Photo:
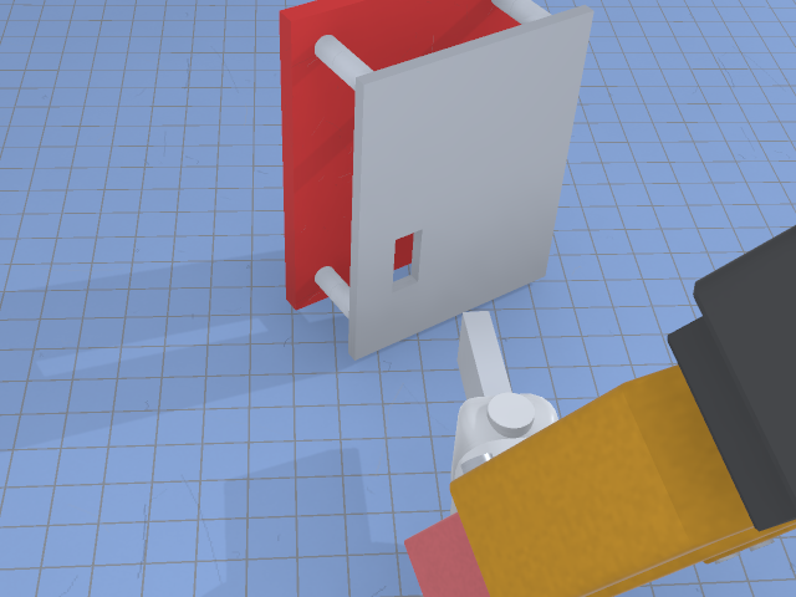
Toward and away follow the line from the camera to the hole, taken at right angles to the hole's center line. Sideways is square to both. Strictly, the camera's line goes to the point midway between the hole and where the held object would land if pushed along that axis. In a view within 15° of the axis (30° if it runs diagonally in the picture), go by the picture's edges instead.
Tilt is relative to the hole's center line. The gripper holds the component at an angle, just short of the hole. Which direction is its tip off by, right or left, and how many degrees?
Right, 21 degrees
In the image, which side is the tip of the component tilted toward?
Right
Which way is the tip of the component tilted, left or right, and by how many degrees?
Right, 21 degrees
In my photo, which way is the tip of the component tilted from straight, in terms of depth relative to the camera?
Away from the camera
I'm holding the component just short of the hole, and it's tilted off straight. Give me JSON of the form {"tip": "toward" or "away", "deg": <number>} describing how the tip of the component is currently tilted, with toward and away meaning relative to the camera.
{"tip": "away", "deg": 16}
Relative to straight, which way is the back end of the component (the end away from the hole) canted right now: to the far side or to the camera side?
Camera side
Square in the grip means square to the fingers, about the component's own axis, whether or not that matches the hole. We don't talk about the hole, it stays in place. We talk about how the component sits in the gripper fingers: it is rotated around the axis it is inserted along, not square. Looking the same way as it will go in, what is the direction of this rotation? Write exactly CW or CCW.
CCW
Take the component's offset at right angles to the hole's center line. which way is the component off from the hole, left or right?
left
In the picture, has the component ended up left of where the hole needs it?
Yes
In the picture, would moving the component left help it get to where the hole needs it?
No
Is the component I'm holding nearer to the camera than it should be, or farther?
It's farther than it should be.
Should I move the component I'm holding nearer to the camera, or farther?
I should move it nearer.
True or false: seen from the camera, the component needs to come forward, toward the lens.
True
